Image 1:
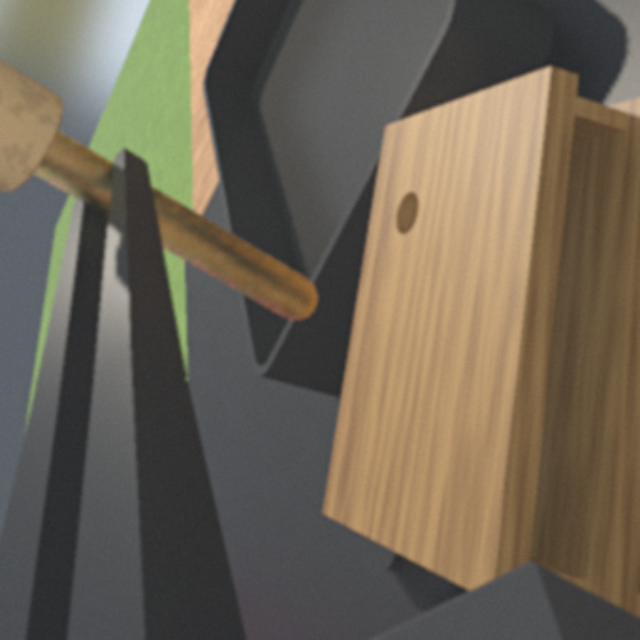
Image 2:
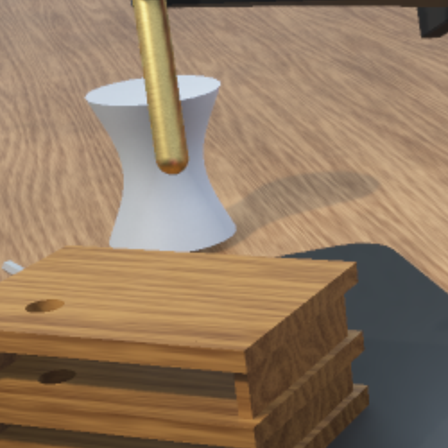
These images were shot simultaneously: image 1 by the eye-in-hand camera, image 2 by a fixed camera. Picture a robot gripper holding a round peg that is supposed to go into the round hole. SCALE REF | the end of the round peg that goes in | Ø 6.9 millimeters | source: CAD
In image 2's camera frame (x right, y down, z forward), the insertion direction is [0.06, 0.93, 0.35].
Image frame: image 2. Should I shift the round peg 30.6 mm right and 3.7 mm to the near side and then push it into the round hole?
Not yet. That move goes the wrong way. Swing the round peg's back end 19° to the near side, pivoting on its tip. Move the round peg 30.6 mm left and 3.7 mm to the near side. Then guide it straight in.
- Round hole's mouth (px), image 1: (407, 213)
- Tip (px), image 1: (310, 306)
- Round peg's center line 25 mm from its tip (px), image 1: (186, 233)
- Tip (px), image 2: (174, 174)
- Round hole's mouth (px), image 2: (44, 306)
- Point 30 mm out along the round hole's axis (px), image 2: (21, 168)
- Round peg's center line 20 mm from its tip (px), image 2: (160, 80)
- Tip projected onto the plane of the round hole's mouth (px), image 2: (188, 280)
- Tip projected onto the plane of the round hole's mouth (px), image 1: (450, 344)
